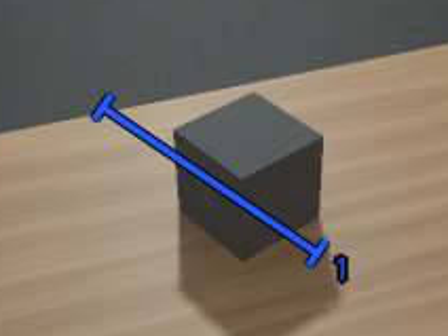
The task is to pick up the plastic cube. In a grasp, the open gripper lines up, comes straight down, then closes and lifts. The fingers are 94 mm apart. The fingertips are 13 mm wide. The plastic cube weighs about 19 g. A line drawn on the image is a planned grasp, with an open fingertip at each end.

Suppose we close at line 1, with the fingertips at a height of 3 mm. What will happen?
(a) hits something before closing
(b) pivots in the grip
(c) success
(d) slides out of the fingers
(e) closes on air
c
